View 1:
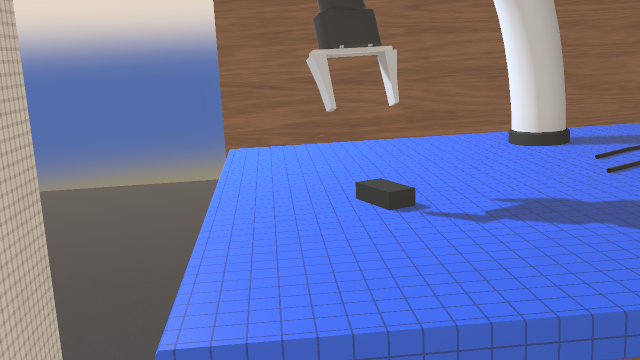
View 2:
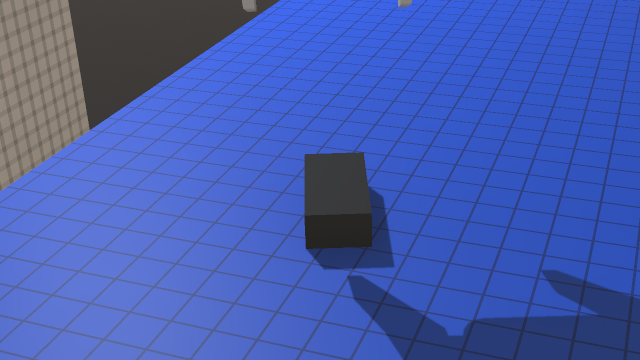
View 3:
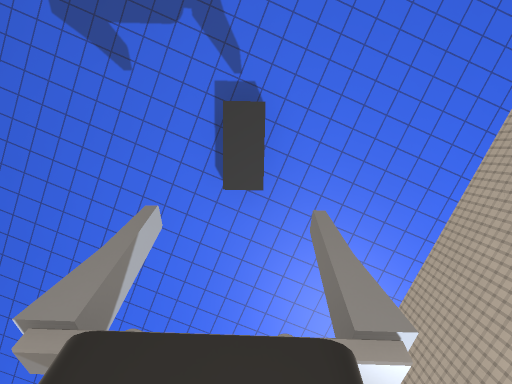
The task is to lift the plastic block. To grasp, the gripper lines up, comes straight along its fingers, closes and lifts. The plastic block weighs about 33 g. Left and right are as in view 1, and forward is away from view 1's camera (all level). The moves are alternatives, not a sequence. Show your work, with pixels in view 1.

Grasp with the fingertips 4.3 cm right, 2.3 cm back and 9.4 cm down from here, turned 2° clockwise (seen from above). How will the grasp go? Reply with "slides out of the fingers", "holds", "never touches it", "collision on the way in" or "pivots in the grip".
Open fingertips: (380, 202) and (438, 193)
Their height above the table: 0.2 cm
Way in: a finger hits the plastic block at (374, 185).
Answer: collision on the way in

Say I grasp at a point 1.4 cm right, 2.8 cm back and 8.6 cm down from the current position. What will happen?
Open fingertips: (352, 197) and (410, 187)
Their height above the table: 1.0 cm
Way in: clear.
The fingers overlap it by 1.1 cm from their tips.
Width at the pads: 3.0 cm
Once gripped, the pads press on it head-on.
Weight: about 33 g
Center of mass: (384, 193)
The pads can hold that.
Answer: It's held firmly, and lifts cleanly.

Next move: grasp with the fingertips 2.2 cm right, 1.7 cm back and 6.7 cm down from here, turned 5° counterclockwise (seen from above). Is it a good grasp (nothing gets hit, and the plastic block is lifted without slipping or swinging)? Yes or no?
Open fingertips: (360, 176) and (415, 167)
Their height above the table: 2.9 cm
Way in: clear.
Between the pads: nothing. They close 0.9 cm short of it.
Answer: No

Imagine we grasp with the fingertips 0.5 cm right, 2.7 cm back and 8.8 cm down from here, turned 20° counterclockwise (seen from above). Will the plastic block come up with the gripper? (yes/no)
Open fingertips: (351, 201) and (395, 188)
Their height above the table: 0.8 cm
Way in: clear.
The fingers overlap it by 1.3 cm from their tips.
Width at the pads: 3.3 cm
Once gripped, the pads press on it about 10° from head-on.
Weight: about 33 g
Center of mass: (384, 193)
The pads can hold that.
Answer: yes

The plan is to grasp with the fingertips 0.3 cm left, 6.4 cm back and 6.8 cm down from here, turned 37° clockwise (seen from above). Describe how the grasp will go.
Open fingertips: (332, 183) and (404, 182)
Their height above the table: 2.8 cm
Way in: clear.
Between the pads: nothing. They close 0.8 cm short of it.
Answer: The fingers miss it, and close on air.

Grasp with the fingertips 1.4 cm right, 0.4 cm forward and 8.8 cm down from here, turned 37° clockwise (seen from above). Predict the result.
Open fingertips: (347, 188) and (412, 187)
Their height above the table: 0.8 cm
Way in: clear.
The fingers overlap it by 1.0 cm from their tips.
They meet a corner or a slope.
That's too steep for friction to hold.
Answer: It slips out as the fingers close.
